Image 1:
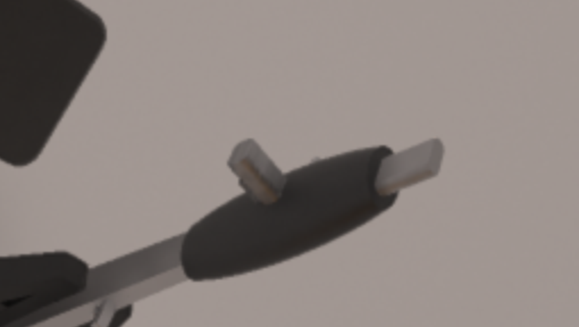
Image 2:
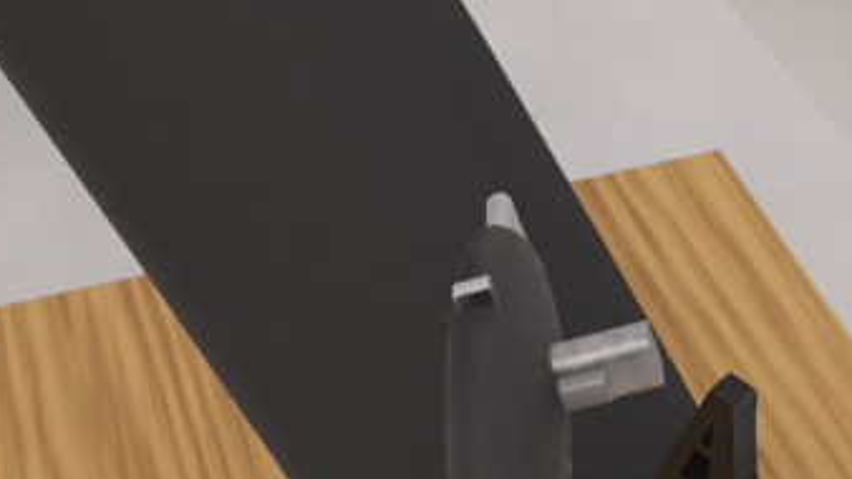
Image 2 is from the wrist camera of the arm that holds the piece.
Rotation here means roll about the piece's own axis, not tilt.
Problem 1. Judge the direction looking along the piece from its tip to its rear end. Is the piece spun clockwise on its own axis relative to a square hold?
Yes
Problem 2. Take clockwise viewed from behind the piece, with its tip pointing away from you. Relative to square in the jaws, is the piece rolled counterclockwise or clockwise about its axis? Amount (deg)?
Counterclockwise, 18°
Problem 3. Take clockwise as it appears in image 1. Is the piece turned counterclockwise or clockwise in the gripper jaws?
Clockwise
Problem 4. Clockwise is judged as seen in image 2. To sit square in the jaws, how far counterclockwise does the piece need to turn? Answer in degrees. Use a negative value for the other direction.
-18
